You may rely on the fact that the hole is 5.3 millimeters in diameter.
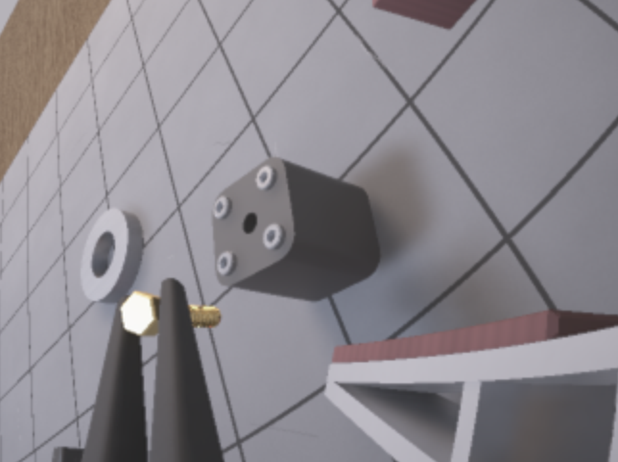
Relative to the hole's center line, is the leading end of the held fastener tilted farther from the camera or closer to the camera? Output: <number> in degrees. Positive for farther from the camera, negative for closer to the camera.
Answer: 20
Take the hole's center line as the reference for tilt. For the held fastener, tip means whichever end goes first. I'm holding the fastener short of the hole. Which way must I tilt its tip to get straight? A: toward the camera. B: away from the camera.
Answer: A
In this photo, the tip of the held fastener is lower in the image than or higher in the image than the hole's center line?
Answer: lower
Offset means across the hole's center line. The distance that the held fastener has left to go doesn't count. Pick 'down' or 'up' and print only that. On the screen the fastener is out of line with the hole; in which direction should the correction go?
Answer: up
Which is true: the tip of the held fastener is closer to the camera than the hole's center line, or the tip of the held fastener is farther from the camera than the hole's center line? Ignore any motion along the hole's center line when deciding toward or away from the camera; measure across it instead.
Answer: closer
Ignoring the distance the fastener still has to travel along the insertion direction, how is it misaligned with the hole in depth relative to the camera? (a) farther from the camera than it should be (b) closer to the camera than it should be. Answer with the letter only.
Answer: b
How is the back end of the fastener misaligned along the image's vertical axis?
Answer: Tilted down
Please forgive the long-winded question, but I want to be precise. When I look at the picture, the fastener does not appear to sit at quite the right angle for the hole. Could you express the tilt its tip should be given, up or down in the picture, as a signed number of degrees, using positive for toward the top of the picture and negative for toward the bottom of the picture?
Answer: -2°
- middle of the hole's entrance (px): (249, 223)
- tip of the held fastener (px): (212, 317)
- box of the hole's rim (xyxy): [242, 212, 257, 234]
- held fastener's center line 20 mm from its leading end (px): (153, 314)
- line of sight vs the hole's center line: 52 degrees
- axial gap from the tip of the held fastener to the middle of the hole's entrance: 8 mm
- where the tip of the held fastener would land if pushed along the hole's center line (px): (241, 321)
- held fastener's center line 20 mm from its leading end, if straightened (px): (133, 302)
